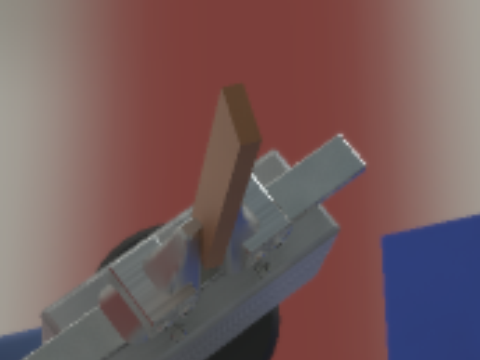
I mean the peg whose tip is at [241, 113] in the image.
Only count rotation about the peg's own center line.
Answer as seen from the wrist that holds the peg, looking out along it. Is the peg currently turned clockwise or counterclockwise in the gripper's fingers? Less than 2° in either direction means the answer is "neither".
counterclockwise

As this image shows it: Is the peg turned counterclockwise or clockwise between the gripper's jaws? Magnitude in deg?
21.2° clockwise

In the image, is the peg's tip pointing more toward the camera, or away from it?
toward

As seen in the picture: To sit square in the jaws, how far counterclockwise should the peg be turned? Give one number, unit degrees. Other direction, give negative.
21.2

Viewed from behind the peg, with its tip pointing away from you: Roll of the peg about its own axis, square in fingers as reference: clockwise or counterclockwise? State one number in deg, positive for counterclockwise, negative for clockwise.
21.2
